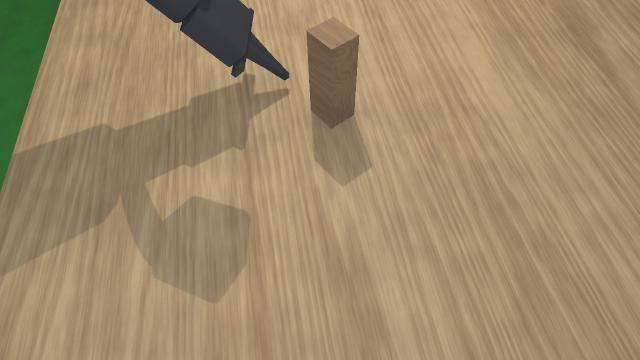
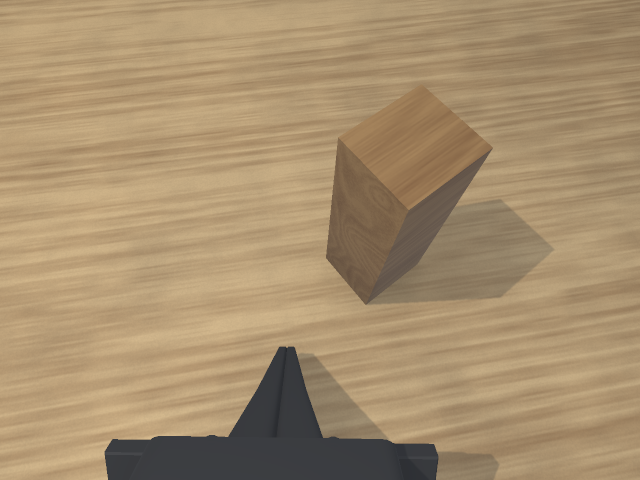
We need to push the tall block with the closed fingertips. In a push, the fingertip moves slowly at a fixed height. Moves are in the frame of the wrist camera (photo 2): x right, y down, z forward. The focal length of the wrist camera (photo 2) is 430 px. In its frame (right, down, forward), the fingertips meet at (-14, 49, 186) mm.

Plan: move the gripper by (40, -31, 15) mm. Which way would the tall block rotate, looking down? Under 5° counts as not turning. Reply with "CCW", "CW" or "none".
CCW

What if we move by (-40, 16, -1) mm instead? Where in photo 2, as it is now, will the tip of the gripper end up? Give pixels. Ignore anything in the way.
(192, 391)

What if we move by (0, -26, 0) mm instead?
(287, 293)

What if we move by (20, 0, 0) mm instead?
(333, 353)
